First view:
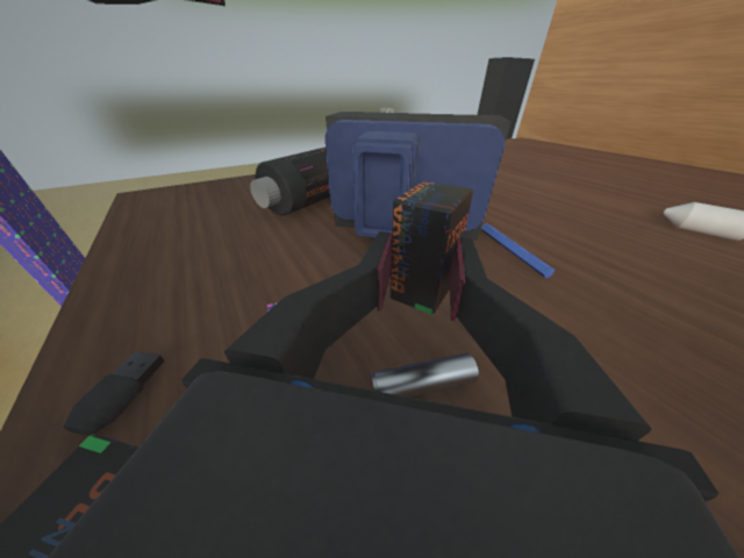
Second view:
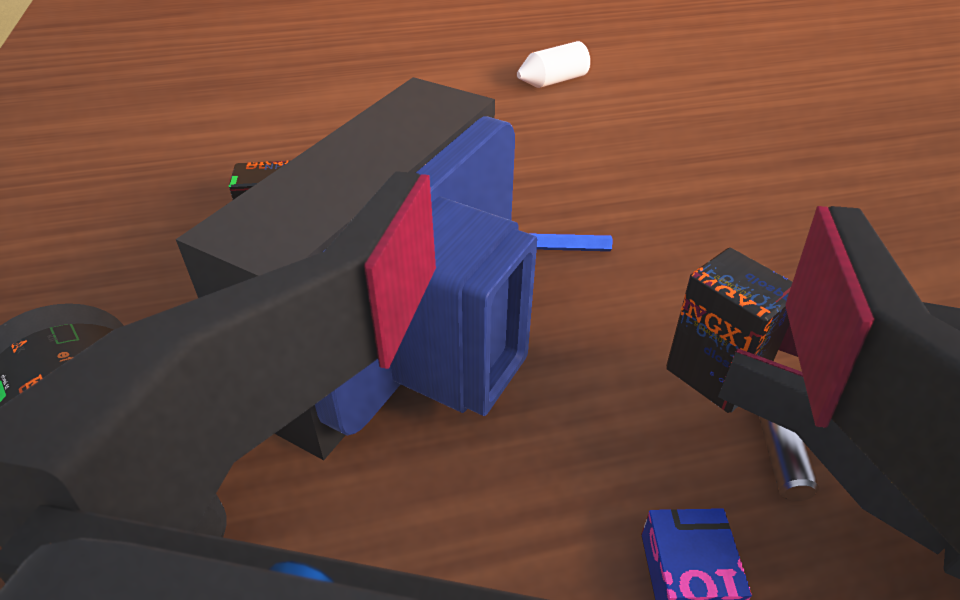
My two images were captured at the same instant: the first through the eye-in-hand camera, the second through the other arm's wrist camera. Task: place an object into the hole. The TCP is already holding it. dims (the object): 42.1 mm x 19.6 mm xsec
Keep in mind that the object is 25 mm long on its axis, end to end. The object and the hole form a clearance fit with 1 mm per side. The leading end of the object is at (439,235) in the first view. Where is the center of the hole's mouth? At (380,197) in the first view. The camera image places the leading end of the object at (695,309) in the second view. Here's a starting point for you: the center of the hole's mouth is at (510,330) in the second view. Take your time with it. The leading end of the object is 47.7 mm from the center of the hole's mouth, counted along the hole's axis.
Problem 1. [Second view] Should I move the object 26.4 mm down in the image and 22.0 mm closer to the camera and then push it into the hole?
Not yet. Swing the object's back end 14° up in the image and 15° farther from the camera, pivoting on its leading end. Then make that move, and slide it straight in.
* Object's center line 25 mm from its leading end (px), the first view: (414,263)
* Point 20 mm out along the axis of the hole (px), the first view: (373,210)
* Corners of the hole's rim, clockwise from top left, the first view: (361,155), (401,157), (396,232), (362,229)
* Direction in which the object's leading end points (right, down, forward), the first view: [0.53, -0.50, 0.68]
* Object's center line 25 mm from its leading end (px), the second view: (765,354)
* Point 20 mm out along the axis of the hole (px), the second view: (569,354)
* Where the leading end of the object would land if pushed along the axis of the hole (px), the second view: (557,261)
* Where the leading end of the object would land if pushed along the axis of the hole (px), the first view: (440,196)
